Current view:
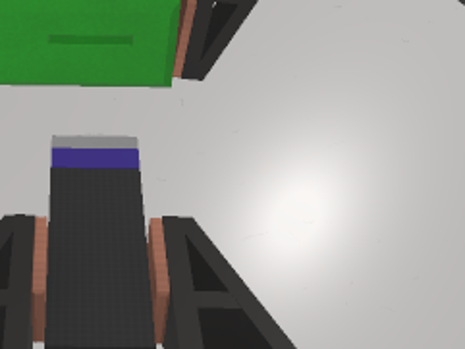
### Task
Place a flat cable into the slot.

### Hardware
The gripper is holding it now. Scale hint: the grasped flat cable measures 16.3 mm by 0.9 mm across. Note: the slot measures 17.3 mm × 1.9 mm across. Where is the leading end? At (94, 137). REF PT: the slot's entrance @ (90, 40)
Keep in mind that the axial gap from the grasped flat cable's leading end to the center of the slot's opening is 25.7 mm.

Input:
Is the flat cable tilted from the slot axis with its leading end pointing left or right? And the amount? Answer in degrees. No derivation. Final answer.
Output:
0.0°
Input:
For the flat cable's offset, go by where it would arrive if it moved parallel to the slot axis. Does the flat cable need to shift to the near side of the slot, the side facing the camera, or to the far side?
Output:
near
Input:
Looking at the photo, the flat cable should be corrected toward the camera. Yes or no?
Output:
Yes
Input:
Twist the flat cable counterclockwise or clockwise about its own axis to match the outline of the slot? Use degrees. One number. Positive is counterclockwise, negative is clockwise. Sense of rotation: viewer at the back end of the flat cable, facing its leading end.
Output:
0.0
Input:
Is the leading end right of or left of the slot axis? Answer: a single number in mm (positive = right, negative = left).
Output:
0.4
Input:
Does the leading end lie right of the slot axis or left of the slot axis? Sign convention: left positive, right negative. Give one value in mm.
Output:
-0.4
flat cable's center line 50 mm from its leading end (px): (99, 332)
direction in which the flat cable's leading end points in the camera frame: [0.00, -0.70, 0.71]
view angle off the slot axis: 28.6°
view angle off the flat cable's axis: 34.9°
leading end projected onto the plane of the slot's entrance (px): (92, 68)
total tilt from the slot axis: 0.0°
